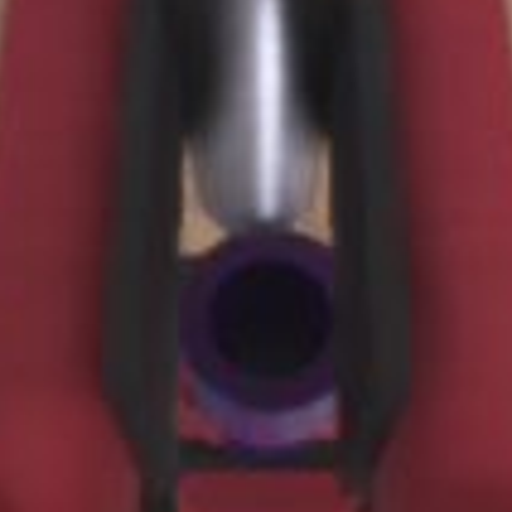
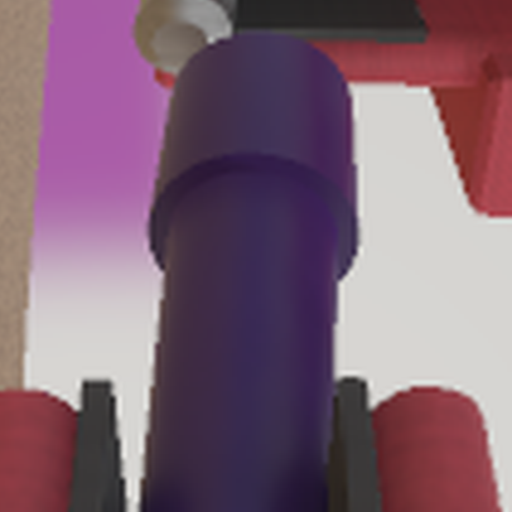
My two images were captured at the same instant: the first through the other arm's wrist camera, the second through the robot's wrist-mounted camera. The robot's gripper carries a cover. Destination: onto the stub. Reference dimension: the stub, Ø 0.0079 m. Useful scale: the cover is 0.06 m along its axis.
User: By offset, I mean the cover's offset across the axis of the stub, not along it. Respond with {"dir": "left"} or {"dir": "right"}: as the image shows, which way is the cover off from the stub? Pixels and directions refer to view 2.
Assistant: {"dir": "right"}
